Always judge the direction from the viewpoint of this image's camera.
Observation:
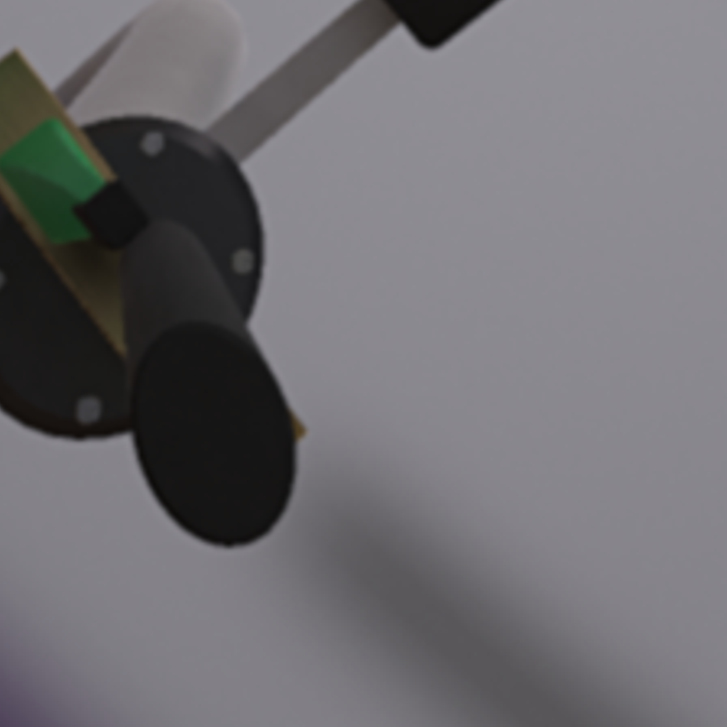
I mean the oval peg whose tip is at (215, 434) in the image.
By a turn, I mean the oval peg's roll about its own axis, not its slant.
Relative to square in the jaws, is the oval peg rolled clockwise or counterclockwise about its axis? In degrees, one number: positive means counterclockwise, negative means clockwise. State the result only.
-9
